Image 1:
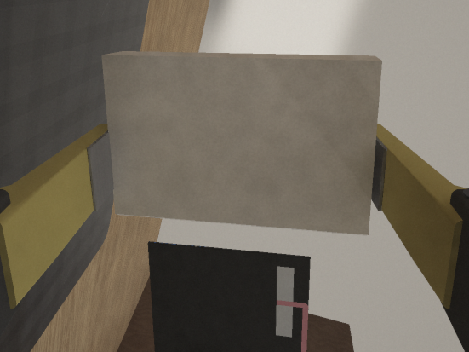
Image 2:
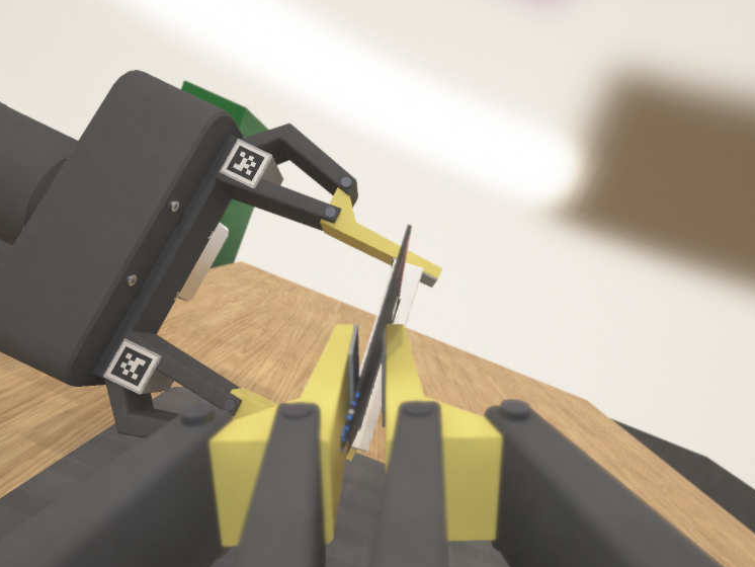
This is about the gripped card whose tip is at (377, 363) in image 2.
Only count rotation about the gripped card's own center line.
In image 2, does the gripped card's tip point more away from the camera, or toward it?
away
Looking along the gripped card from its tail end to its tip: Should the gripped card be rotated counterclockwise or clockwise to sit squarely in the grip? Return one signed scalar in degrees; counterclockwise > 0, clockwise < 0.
18
